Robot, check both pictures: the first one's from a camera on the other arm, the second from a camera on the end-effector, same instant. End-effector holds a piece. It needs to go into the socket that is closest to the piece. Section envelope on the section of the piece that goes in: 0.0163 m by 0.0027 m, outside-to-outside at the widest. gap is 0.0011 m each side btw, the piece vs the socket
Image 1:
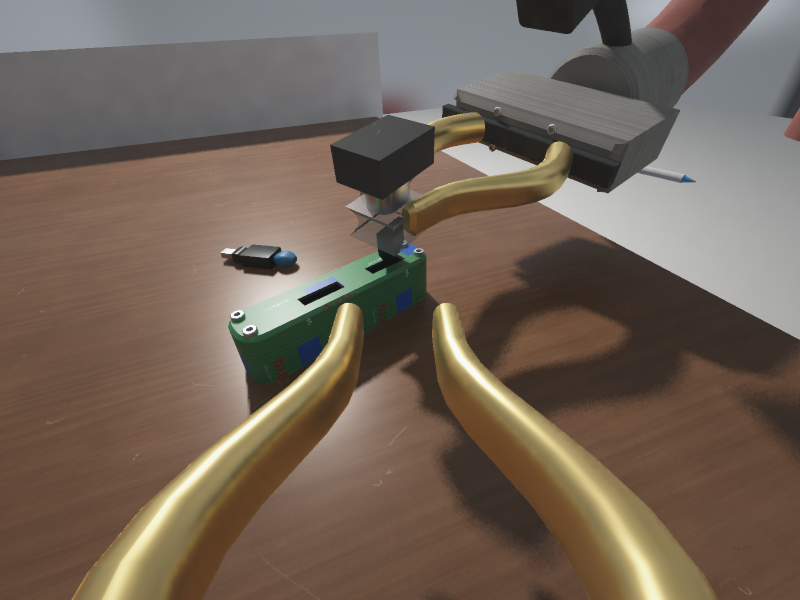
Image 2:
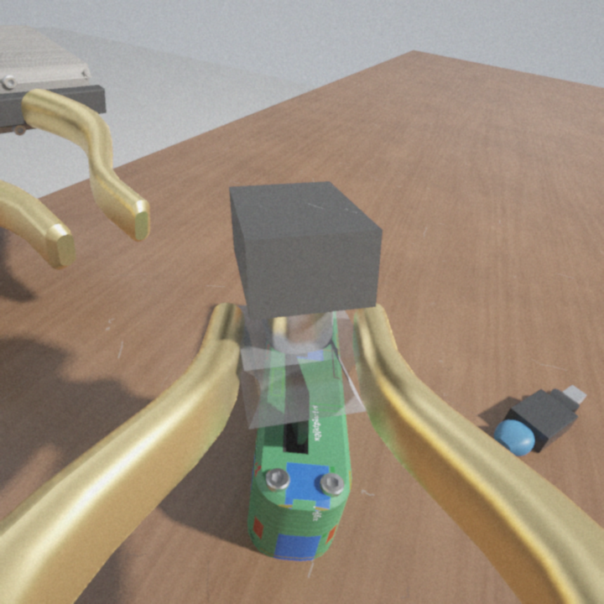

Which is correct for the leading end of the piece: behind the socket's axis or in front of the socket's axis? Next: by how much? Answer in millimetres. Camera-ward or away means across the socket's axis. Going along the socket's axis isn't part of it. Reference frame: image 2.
In front, 4.4 mm

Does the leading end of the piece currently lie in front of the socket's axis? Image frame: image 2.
Yes

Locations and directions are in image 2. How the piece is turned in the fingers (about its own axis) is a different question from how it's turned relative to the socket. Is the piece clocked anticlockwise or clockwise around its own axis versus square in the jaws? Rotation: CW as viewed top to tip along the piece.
Anticlockwise

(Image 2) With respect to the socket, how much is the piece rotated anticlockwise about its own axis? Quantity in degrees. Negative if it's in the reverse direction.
12

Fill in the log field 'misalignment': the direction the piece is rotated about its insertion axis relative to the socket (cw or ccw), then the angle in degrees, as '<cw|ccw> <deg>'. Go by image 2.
ccw 12

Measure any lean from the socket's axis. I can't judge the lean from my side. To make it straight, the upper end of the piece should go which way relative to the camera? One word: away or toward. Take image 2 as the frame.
toward

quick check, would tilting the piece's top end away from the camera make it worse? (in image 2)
yes

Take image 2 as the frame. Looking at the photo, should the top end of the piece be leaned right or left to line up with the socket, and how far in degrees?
Right, 9°

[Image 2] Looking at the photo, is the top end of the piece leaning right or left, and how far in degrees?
Left, 9°
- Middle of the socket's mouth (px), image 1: (385, 263)
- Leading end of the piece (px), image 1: (392, 257)
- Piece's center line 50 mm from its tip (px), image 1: (385, 158)
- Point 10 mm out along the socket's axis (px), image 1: (383, 245)
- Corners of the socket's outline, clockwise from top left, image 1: (366, 268), (396, 255), (403, 258), (373, 272)
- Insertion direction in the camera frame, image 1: [0.04, 0.81, 0.59]
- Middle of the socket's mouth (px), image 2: (296, 421)
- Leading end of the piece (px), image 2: (296, 430)
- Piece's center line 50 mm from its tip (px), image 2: (295, 248)
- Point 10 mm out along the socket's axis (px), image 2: (301, 395)
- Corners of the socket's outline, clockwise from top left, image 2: (288, 394), (305, 396), (305, 451), (286, 449)
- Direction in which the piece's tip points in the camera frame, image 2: [0.00, 0.88, 0.47]
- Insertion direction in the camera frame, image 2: [-0.14, 0.81, 0.56]
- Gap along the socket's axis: 1.8 mm
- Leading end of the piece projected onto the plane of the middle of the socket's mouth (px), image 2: (295, 434)
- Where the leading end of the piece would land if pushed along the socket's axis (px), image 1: (392, 260)
